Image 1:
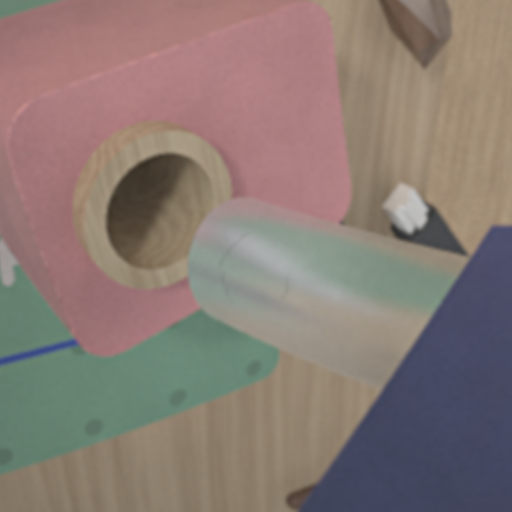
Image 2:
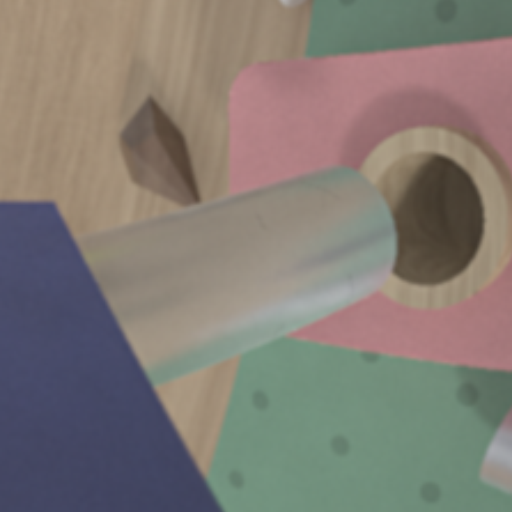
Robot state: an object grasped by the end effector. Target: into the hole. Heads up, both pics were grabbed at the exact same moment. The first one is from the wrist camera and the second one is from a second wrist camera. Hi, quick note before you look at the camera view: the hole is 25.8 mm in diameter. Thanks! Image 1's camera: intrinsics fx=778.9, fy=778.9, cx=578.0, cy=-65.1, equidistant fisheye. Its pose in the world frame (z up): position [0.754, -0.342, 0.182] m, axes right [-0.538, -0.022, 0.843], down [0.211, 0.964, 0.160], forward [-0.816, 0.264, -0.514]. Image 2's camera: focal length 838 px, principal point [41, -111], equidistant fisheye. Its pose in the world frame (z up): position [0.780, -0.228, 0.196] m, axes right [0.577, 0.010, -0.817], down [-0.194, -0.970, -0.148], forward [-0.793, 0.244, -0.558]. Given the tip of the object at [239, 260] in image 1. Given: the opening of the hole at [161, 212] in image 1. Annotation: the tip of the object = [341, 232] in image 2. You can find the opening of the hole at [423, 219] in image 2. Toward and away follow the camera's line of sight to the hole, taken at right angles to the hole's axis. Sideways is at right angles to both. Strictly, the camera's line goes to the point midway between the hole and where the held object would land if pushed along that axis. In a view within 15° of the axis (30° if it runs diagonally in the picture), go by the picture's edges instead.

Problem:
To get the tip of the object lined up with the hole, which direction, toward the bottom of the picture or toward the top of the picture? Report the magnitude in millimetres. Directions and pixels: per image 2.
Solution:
2 mm down
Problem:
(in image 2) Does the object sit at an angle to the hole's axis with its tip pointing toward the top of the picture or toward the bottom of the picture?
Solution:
up
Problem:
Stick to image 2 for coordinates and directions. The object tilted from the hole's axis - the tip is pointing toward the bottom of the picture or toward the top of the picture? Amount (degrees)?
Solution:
5 degrees up
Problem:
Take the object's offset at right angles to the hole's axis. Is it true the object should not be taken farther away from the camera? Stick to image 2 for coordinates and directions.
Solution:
Yes
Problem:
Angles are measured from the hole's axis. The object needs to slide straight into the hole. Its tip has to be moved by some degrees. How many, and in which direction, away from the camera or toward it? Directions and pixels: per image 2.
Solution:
10 degrees, away from the camera.
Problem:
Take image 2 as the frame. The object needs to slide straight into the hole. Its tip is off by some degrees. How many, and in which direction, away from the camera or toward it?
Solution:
10 degrees, toward the camera.
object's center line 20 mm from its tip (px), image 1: [317, 289]
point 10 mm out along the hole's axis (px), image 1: [187, 234]
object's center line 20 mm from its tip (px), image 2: [253, 266]
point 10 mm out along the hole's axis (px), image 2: [396, 228]
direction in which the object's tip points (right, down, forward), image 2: [0.88, -0.02, 0.47]
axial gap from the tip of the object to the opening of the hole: 23 mm
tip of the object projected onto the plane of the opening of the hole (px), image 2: [408, 213]
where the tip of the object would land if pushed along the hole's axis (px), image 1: [176, 210]
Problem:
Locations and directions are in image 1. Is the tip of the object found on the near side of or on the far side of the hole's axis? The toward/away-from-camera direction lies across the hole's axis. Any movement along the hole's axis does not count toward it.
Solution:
far side
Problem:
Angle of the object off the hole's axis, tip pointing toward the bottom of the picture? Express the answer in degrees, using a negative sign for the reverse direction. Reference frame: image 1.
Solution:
11
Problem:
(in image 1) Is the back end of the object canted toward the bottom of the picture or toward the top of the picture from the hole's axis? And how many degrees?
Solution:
11 degrees up
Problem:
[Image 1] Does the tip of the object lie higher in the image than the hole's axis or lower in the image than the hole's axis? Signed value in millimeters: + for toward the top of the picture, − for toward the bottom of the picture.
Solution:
2
